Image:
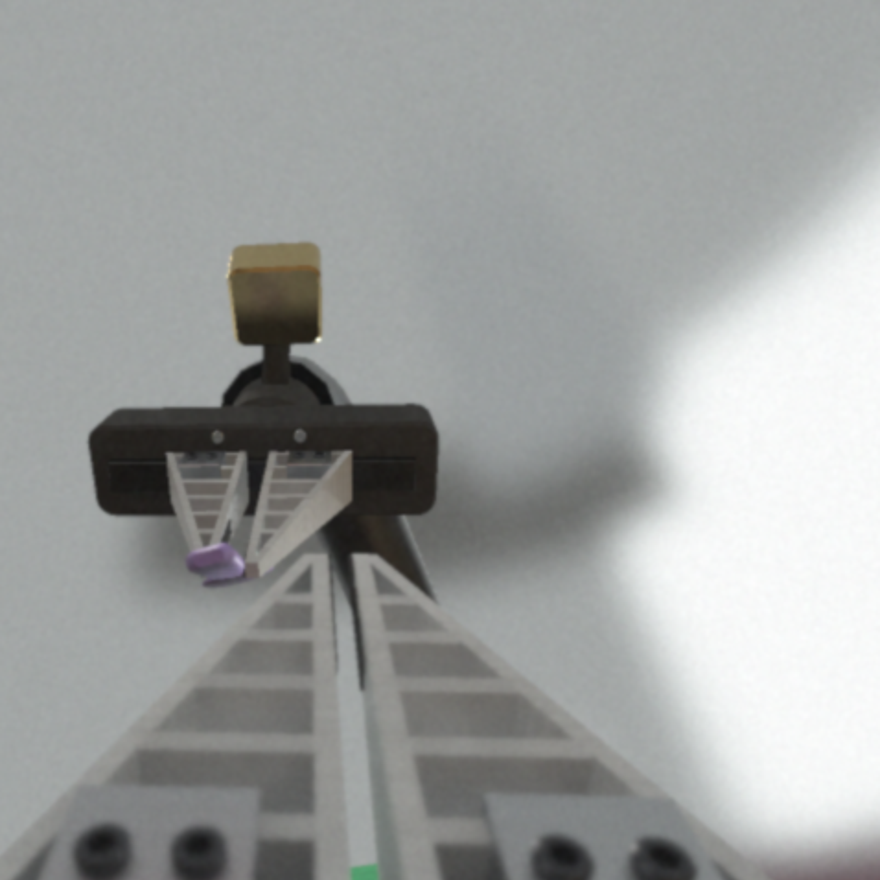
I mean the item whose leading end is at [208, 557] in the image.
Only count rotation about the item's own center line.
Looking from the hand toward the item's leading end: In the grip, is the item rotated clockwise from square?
yes
